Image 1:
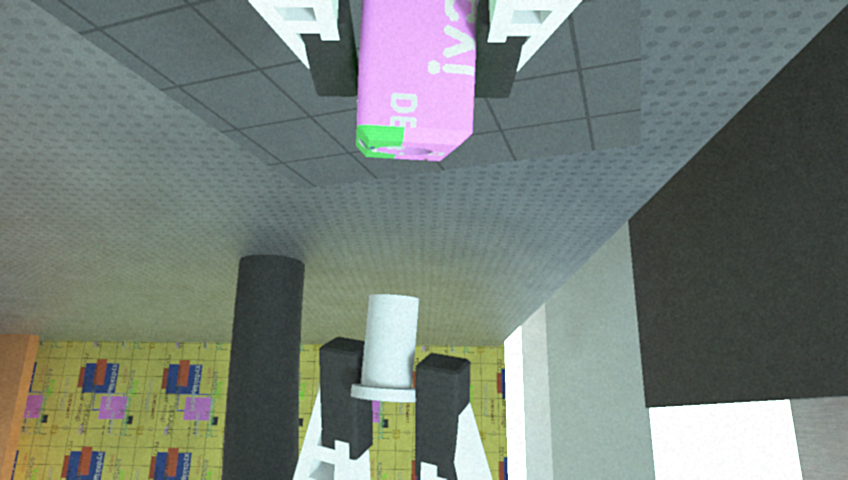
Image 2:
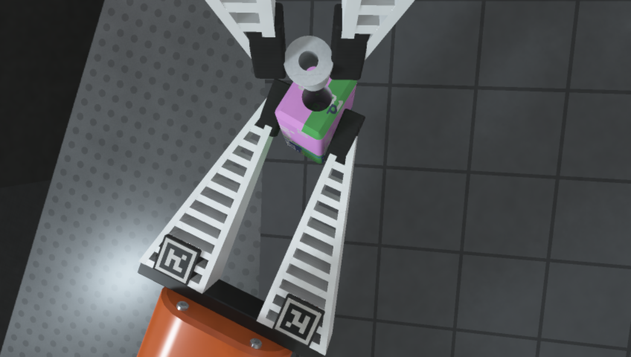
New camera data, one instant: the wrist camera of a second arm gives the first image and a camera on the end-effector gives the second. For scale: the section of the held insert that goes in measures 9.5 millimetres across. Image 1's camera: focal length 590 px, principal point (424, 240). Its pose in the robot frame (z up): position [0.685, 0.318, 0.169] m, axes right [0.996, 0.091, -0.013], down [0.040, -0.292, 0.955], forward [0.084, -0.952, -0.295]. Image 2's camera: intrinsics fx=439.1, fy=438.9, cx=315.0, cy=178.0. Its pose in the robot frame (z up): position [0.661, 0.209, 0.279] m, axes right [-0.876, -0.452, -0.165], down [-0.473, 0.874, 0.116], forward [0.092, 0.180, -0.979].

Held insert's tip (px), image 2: (313, 75)
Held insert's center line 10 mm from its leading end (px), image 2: (311, 68)
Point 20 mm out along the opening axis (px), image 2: (316, 75)

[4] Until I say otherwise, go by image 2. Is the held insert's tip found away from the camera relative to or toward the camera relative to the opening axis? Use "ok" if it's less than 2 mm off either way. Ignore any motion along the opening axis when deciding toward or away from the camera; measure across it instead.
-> Toward

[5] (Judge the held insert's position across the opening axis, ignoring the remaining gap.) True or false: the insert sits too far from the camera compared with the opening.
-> False
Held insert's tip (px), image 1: (394, 297)

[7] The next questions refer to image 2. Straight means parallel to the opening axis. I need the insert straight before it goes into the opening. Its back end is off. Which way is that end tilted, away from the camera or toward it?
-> Toward the camera.

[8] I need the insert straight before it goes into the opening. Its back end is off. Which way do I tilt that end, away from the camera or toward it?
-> Away from the camera.

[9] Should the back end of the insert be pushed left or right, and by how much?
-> Right, 3°

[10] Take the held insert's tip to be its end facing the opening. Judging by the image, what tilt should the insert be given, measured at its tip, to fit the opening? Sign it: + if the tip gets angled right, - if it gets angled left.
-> -3°
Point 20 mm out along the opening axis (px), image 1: (400, 252)
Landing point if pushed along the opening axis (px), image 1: (400, 148)
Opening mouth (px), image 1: (404, 150)
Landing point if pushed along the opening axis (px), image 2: (315, 105)
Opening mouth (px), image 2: (317, 96)

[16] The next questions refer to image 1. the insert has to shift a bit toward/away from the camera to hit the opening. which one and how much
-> away, 3.2 mm

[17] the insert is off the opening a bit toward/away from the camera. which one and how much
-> toward, 3.2 mm
